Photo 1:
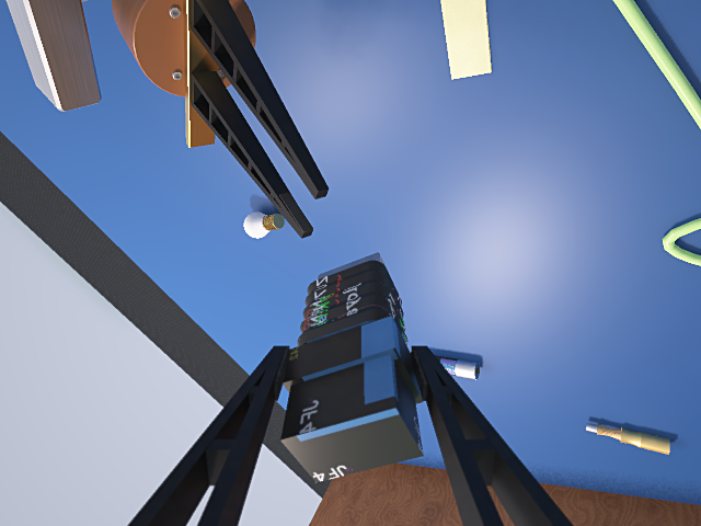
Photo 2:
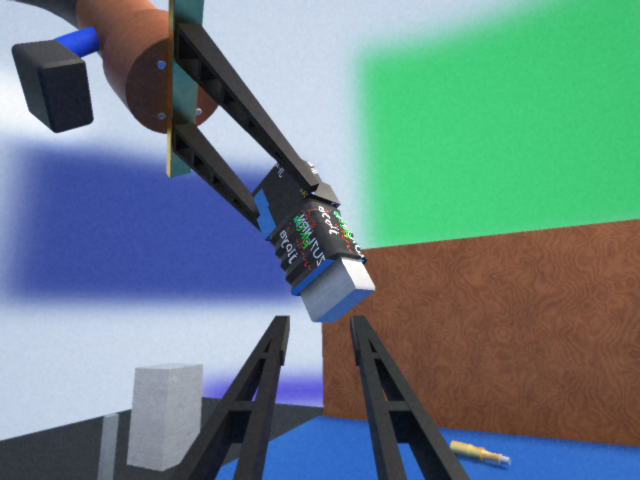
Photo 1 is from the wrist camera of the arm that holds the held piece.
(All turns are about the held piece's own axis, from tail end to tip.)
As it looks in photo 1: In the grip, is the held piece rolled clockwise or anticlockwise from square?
anticlockwise
